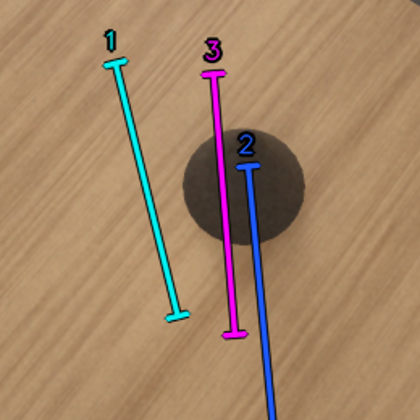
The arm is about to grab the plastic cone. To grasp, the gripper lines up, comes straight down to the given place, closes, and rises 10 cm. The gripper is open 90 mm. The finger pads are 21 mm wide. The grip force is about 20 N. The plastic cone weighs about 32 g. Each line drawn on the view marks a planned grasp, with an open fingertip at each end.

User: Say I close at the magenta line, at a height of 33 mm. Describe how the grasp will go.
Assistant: It's held firmly, and lifts cleanly.
